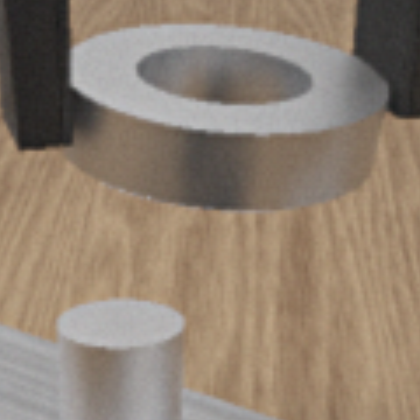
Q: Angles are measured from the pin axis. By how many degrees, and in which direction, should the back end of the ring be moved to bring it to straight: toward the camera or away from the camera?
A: 6°, away from the camera

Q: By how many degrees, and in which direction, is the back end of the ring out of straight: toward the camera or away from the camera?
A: 6°, toward the camera

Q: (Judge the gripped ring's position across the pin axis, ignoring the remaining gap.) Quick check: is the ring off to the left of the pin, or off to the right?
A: It's off to the right.

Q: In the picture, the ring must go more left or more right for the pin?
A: More left

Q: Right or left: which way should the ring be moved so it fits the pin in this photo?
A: left

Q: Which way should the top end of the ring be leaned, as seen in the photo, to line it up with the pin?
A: Left
